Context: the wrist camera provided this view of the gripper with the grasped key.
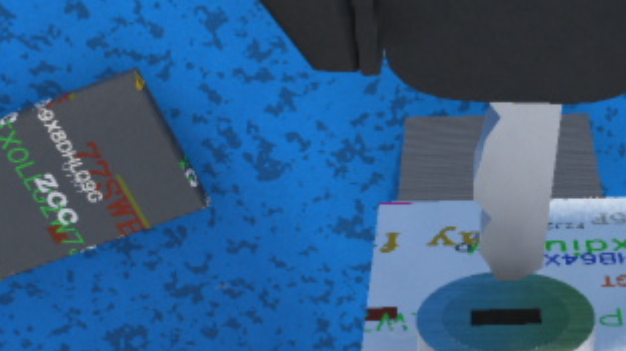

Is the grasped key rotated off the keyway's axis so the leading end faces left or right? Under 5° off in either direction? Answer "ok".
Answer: ok
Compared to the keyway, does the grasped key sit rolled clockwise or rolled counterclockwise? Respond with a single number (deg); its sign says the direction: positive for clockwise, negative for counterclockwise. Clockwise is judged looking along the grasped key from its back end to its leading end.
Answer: 2
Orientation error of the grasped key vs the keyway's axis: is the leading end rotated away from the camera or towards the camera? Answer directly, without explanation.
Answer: Away
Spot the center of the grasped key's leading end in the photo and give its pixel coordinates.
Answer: x=506, y=268
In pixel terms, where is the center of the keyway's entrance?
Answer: x=505, y=317
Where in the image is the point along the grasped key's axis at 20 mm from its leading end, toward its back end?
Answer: x=512, y=169
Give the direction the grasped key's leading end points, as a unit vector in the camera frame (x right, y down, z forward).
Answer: [-0.04, 0.41, 0.91]
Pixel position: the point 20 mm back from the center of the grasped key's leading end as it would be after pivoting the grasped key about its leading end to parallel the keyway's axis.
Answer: x=503, y=77
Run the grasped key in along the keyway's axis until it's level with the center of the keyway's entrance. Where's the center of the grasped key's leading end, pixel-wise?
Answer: x=507, y=313
